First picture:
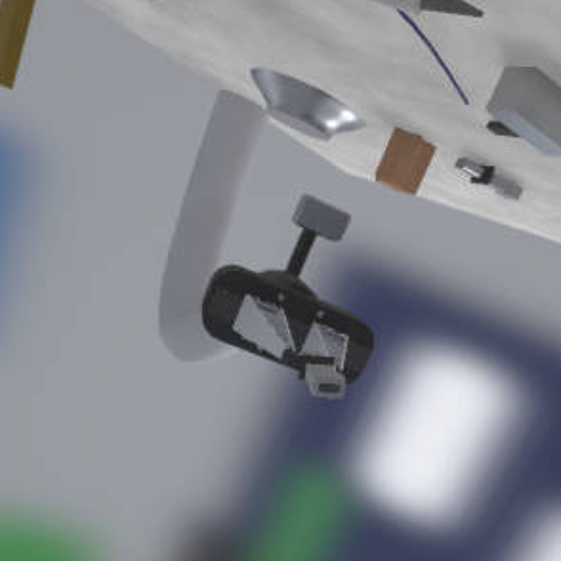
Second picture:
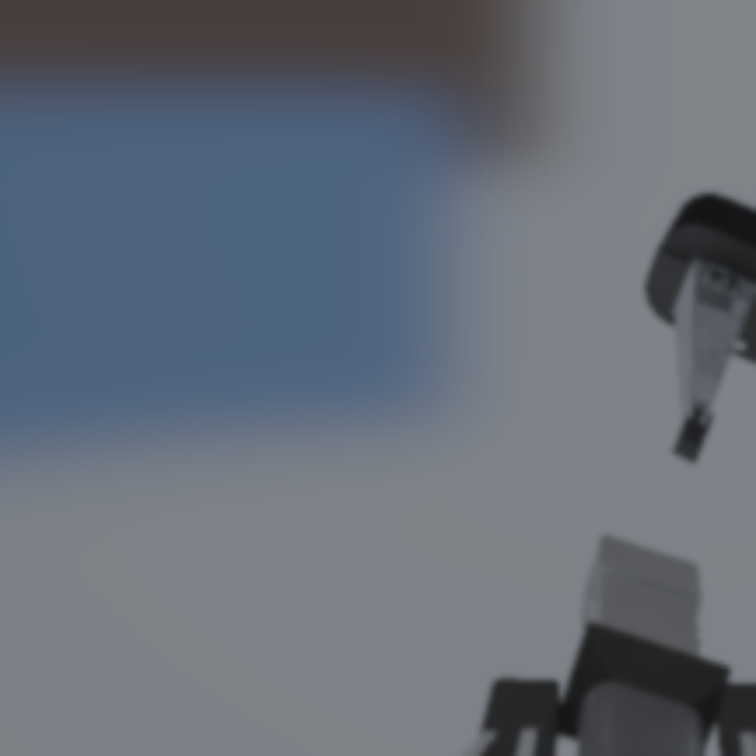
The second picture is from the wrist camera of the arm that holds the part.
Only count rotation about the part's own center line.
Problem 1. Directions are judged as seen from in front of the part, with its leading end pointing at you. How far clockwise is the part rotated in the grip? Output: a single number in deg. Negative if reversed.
-17

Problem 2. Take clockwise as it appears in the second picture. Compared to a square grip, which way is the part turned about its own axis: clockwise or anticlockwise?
Clockwise

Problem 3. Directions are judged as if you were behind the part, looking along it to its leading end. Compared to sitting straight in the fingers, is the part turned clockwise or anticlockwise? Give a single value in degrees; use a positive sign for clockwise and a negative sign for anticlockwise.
17

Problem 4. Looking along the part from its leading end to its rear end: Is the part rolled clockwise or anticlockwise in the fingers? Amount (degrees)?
Anticlockwise, 17°
